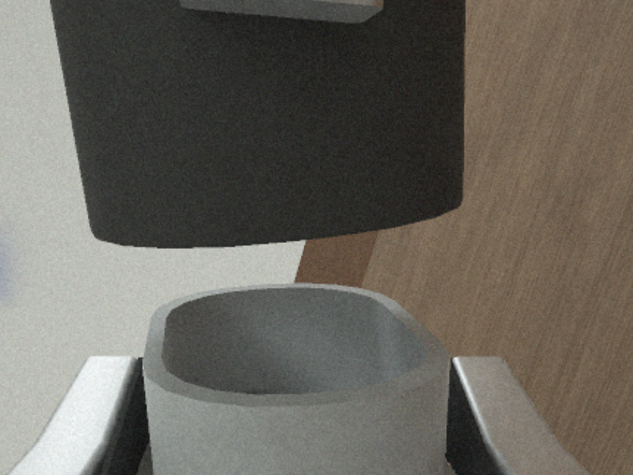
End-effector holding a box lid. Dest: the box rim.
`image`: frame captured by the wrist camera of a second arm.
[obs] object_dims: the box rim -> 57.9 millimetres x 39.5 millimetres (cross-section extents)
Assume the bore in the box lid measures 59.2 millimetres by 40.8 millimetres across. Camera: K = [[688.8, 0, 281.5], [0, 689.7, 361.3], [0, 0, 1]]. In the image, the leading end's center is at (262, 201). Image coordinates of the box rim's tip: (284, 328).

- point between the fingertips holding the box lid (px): (251, 53)
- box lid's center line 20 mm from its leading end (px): (247, 35)
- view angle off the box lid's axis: 83 deg
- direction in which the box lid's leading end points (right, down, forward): [0.08, 0.93, 0.35]
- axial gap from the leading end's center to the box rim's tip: 18 mm
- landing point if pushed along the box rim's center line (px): (267, 334)
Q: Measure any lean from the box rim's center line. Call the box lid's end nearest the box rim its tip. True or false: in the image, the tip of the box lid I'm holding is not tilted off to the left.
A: True
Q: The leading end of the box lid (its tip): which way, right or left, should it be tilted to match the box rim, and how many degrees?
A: Left, 3°
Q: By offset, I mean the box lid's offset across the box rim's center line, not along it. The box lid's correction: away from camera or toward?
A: Away from the camera.
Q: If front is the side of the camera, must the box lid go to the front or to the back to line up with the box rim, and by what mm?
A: To the back, 3 mm.
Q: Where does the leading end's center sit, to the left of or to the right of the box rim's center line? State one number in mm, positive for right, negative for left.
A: -2
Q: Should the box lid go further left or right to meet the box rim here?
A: right
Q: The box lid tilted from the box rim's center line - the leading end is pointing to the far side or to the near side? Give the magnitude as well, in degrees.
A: far side, 1 deg
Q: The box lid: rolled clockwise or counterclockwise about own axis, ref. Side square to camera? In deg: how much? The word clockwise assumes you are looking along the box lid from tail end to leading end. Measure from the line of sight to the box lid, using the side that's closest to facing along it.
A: counterclockwise, 8 deg
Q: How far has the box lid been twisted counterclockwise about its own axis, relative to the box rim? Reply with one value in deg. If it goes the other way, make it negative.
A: 3
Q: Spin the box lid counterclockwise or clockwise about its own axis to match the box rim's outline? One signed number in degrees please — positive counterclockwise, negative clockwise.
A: -3
